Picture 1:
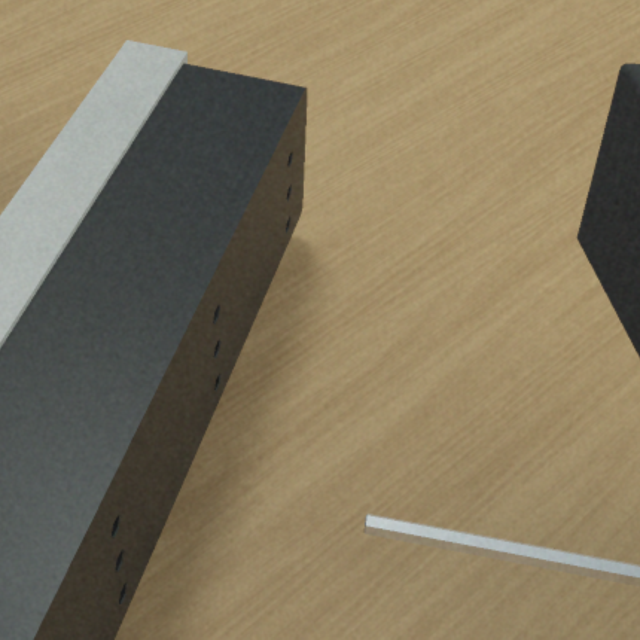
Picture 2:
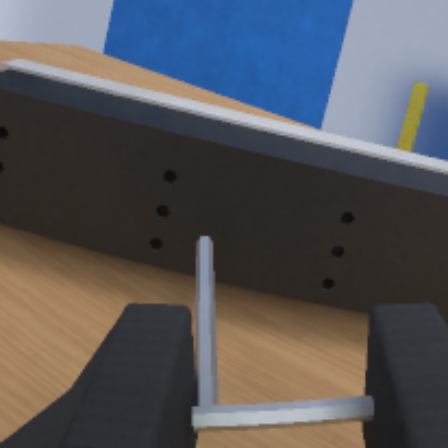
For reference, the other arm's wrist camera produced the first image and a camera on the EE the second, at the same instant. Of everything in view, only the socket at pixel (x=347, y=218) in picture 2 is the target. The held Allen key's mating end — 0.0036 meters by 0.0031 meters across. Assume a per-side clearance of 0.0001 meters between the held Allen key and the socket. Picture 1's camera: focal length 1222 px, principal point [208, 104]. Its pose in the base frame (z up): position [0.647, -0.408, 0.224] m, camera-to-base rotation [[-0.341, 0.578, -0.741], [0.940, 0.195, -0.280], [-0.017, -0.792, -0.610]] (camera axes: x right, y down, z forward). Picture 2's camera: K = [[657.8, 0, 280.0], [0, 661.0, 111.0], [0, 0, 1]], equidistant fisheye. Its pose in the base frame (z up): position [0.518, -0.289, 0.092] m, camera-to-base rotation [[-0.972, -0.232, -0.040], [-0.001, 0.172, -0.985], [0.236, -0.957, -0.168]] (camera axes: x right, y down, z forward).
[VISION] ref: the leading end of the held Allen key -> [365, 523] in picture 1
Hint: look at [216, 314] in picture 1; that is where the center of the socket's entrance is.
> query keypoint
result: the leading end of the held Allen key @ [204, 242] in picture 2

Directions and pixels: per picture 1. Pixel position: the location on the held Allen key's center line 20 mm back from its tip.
[481, 545]
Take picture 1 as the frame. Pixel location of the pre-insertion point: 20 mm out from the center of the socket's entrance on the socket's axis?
[310, 338]
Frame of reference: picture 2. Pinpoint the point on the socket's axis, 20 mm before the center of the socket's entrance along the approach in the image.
[354, 244]
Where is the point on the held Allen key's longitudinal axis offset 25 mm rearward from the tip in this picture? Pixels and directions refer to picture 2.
[204, 291]
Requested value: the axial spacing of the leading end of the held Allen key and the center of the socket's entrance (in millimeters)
40.8
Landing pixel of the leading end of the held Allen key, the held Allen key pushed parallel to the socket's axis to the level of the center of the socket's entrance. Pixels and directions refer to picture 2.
[220, 190]
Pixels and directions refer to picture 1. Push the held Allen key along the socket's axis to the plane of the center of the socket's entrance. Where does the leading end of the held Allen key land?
[148, 459]
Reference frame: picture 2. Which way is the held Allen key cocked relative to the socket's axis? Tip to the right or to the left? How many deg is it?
6° left
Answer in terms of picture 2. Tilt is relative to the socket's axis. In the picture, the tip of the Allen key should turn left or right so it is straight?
right
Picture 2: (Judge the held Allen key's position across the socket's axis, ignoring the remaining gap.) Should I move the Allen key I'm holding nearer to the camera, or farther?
I should move it farther.
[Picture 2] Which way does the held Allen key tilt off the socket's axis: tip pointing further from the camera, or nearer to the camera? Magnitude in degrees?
1° nearer
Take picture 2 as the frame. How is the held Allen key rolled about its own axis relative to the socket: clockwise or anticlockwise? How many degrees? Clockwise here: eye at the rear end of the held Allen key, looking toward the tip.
Can't tell exactly from this view: probably between 13° clockwise and 27° anticlockwise. A closer look or another angle would help.
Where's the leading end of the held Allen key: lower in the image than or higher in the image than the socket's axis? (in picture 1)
lower
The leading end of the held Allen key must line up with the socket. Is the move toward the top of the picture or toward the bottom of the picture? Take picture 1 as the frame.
up
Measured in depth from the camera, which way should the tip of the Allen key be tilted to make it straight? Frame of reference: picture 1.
Away from the camera
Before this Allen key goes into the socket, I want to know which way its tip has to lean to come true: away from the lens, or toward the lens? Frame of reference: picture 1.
Away from the lens
